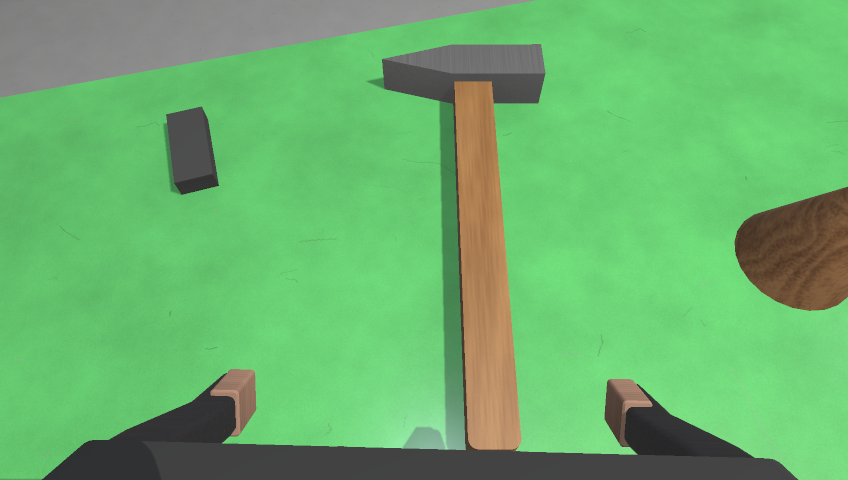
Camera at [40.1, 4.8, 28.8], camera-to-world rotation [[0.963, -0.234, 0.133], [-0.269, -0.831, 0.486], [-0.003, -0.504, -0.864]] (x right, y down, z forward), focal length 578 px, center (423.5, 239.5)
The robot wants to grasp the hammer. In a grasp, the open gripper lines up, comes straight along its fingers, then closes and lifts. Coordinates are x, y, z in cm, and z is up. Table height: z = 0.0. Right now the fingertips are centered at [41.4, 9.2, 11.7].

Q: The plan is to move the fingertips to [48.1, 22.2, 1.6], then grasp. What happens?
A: It swings in the fingers, since they grip too far from its center of mass.

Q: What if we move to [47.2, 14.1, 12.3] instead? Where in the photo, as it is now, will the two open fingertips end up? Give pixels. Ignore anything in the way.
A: [403, 203] and [706, 209]

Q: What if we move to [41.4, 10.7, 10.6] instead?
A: [258, 356] and [576, 364]

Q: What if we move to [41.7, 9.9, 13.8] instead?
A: [245, 341] and [626, 351]

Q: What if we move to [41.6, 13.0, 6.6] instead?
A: [282, 334] and [536, 341]

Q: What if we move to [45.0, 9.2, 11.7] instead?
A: [373, 359] and [714, 367]

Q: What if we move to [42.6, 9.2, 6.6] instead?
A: [321, 420] and [597, 427]

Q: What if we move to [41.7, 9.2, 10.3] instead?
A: [277, 400] and [602, 409]
